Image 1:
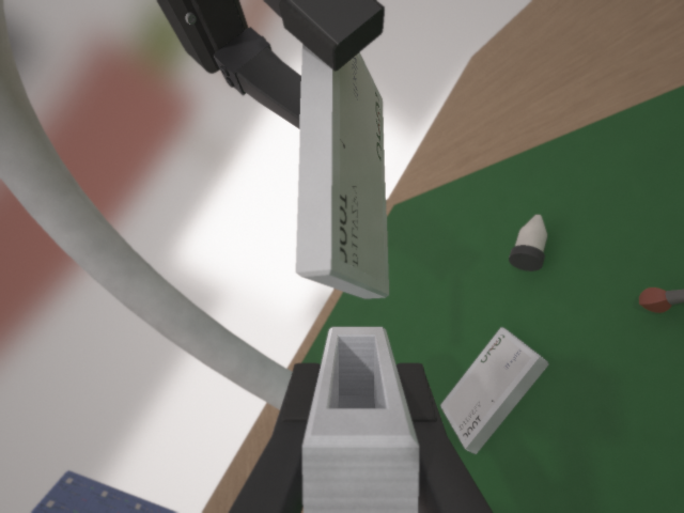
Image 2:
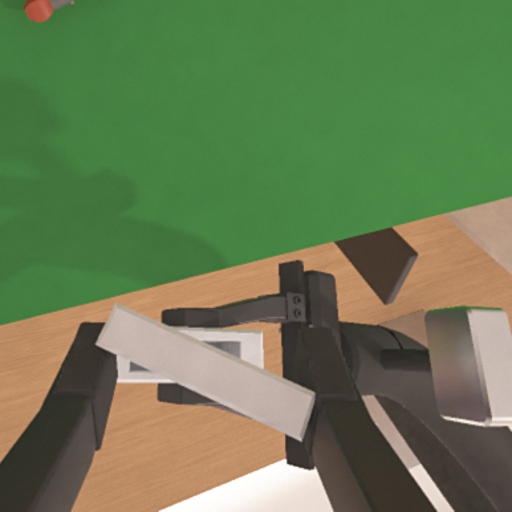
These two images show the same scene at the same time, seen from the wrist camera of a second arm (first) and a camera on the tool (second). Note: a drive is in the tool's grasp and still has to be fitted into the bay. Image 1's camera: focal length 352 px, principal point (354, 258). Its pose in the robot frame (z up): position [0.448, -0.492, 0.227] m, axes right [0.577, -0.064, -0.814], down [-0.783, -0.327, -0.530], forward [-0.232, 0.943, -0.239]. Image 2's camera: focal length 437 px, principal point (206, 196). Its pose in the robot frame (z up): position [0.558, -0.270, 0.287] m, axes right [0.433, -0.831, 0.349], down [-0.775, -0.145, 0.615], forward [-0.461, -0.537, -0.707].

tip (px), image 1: (350, 289)
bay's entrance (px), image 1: (357, 362)
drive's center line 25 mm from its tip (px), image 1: (350, 219)
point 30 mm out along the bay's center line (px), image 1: (357, 276)
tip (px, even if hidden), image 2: (202, 360)
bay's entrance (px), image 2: (188, 355)
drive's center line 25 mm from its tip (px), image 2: (203, 362)
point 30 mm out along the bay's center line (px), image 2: (210, 356)
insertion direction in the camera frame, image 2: [-0.36, 0.31, 0.88]
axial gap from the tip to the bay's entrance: 25 mm
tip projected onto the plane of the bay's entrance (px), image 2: (185, 360)
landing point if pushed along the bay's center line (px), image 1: (350, 360)
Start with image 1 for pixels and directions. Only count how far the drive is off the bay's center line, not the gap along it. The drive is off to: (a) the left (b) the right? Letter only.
a
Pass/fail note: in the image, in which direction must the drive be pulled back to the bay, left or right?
Right
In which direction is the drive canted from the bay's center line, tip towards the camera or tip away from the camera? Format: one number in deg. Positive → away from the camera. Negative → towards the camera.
-20.2
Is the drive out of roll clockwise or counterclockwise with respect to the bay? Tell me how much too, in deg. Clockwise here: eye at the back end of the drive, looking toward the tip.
22.0° clockwise
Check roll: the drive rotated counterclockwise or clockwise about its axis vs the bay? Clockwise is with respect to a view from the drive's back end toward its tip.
clockwise
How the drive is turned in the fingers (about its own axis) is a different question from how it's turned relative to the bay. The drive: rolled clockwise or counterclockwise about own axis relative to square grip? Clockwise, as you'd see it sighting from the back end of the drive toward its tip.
clockwise
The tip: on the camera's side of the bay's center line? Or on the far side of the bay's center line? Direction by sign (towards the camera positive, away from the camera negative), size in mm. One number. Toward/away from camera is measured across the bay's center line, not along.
-2
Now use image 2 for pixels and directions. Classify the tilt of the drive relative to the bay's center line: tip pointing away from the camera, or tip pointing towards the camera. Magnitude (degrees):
20.2° away
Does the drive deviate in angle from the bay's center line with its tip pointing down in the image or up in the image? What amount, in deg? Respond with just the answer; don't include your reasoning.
0.8° up
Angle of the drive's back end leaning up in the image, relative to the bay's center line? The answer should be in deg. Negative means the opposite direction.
-0.8
